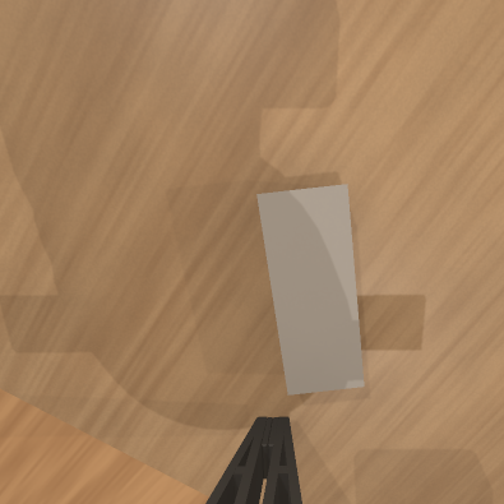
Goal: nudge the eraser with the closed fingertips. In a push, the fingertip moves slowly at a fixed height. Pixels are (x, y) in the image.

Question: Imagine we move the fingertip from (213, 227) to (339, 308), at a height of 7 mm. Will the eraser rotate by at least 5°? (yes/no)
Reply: yes
